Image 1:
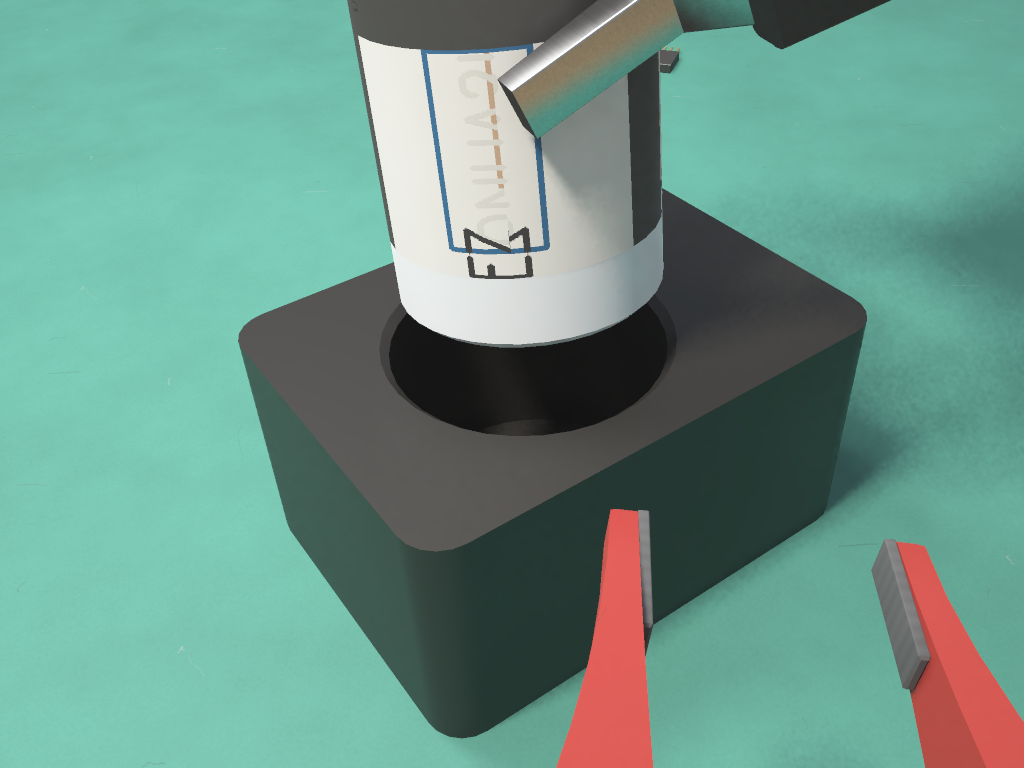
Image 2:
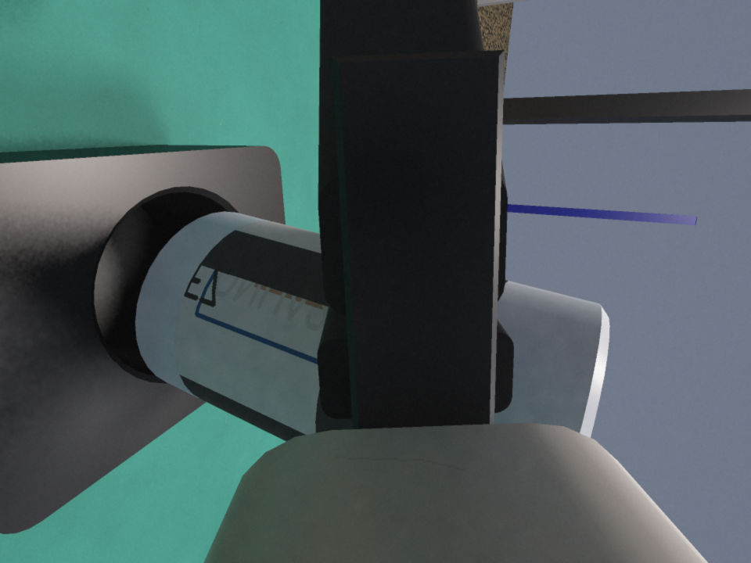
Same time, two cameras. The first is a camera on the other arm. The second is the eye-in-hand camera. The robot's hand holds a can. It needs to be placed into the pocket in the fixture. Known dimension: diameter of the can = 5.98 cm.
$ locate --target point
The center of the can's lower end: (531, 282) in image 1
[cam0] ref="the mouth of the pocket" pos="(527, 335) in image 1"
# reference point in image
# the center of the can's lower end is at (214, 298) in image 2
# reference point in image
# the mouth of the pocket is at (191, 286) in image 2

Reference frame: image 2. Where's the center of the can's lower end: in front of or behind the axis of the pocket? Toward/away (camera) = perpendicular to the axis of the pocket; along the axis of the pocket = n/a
in front
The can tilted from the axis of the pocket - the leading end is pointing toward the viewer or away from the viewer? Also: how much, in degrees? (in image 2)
2 degrees toward
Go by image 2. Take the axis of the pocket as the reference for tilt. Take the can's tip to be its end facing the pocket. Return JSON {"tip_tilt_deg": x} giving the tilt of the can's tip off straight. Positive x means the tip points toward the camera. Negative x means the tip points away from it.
{"tip_tilt_deg": 2}
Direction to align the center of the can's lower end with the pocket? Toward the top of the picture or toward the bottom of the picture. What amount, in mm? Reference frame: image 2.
2.6 mm up
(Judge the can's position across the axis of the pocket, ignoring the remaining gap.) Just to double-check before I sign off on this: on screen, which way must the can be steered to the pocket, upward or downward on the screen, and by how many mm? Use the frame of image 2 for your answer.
Upward, 2.6 mm
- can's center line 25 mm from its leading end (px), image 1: (521, 179)
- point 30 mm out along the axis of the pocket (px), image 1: (522, 224)
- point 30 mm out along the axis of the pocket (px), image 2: (258, 299)
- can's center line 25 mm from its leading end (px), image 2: (272, 319)
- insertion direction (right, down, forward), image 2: [-0.90, -0.14, 0.41]
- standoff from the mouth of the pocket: 13.0 mm
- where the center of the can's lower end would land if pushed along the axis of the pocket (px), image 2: (186, 292)
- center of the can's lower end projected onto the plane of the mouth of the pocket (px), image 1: (532, 328)
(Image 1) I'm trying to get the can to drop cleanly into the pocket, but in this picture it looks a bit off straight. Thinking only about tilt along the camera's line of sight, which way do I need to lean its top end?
Toward the camera
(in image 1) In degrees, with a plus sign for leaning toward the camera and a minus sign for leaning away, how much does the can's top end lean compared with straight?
-6°
